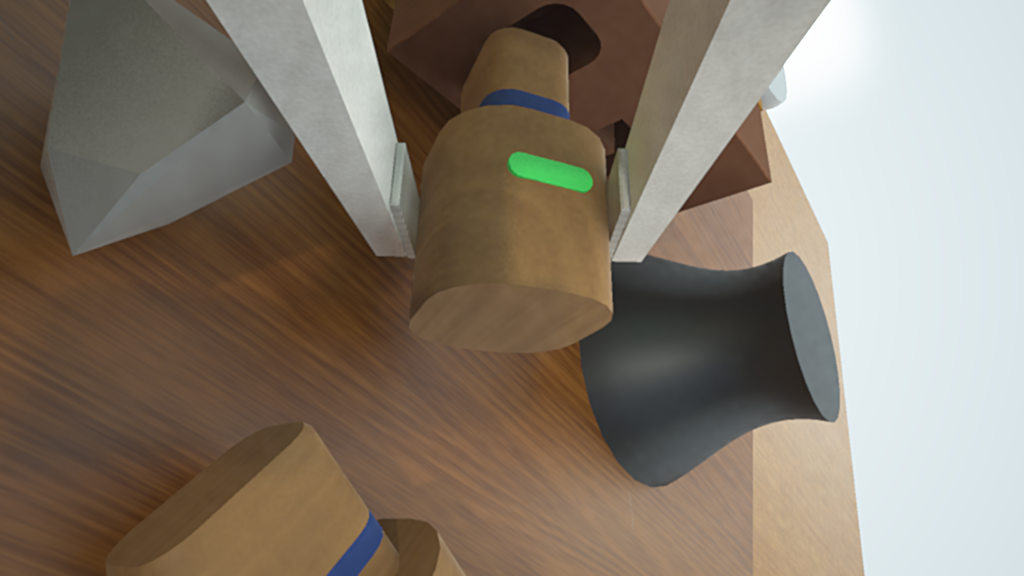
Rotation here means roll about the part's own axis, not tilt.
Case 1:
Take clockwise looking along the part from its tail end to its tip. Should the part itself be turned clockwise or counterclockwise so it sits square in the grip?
counterclockwise

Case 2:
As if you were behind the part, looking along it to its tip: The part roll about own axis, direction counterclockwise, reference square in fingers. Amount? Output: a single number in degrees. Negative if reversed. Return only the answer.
-22

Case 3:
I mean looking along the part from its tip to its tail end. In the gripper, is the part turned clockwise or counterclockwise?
counterclockwise
